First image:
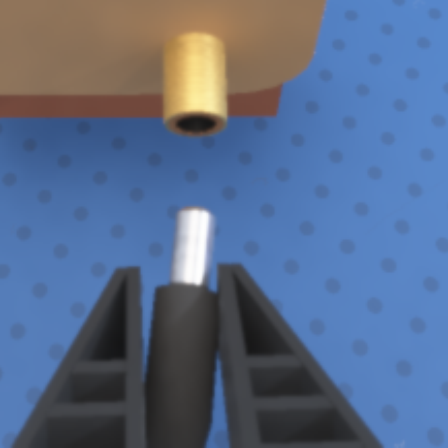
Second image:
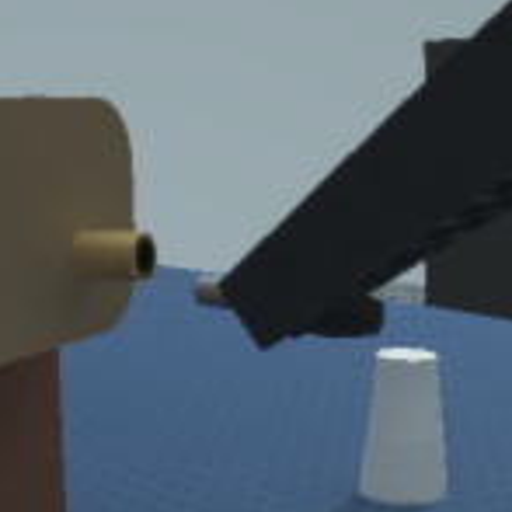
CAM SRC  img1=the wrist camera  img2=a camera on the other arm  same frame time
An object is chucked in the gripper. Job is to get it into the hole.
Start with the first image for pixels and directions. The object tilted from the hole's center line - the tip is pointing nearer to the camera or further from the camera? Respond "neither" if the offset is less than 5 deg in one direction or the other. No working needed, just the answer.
neither
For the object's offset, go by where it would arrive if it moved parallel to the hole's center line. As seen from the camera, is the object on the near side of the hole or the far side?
far
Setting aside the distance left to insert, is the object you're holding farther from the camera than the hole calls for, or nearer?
Farther
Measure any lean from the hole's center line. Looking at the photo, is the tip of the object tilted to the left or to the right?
To the right.
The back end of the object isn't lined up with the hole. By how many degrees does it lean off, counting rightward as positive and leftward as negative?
-7°
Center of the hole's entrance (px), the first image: x=196, y=124
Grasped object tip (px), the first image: x=196, y=210
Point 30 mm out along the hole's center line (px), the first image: x=201, y=352
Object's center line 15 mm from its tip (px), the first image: x=185, y=325
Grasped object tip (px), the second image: x=199, y=289
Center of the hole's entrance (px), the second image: x=144, y=257
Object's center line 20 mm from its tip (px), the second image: x=303, y=305
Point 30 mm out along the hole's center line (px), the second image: x=307, y=264
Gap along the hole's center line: 10 mm
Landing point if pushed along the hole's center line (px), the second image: x=145, y=286
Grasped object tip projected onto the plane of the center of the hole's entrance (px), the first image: x=194, y=139
